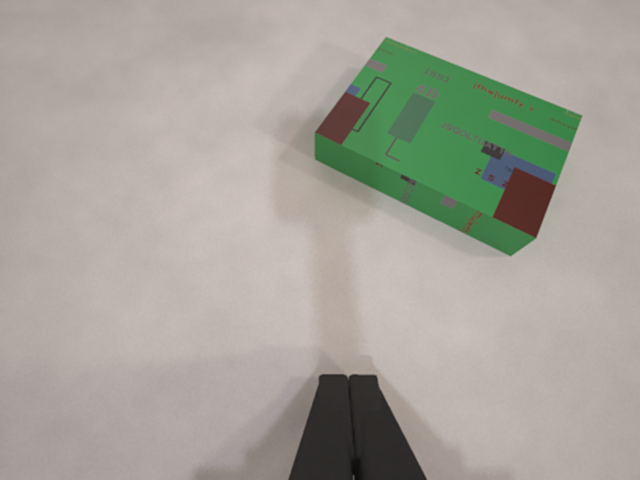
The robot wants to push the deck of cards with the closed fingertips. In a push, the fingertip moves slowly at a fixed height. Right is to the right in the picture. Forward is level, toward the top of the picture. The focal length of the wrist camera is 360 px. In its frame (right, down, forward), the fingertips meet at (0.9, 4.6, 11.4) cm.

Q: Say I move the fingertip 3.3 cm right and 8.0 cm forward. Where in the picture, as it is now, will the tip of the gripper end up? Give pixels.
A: (423, 173)

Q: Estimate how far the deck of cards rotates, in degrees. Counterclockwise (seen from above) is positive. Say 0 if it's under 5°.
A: 0
